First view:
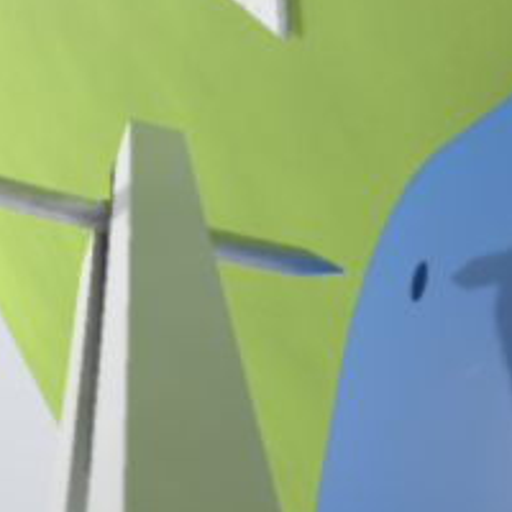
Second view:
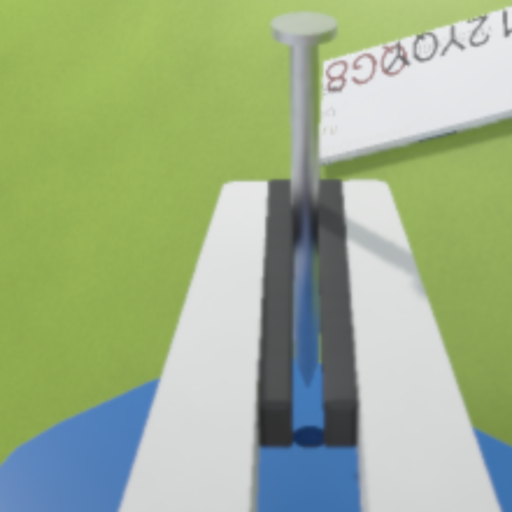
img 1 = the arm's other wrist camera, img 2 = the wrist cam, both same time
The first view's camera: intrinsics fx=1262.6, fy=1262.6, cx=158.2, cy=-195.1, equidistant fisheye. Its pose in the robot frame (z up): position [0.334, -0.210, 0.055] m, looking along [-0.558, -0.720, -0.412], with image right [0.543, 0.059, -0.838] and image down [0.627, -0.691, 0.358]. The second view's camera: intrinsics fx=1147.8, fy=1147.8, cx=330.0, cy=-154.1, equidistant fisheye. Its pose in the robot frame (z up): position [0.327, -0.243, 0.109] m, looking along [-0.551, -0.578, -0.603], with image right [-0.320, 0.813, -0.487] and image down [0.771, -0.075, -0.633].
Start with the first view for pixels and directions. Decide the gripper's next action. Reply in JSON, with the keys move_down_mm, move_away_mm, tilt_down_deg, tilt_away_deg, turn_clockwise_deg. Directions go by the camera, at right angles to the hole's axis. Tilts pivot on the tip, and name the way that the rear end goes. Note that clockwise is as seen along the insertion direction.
{"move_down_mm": -0.4, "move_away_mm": 0.4, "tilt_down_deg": -1, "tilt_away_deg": 1, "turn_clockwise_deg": 0}
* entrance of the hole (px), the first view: (419, 281)
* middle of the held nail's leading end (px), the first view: (343, 270)
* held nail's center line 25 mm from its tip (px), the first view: (55, 205)
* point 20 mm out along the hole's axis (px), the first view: (197, 231)
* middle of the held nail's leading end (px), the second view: (307, 386)
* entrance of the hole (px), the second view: (310, 436)
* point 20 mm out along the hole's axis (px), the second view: (308, 273)
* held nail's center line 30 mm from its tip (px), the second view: (304, 113)
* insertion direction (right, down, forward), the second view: [0.00, 0.99, 0.17]
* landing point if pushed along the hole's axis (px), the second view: (308, 440)
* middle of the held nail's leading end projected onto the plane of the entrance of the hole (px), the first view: (419, 286)
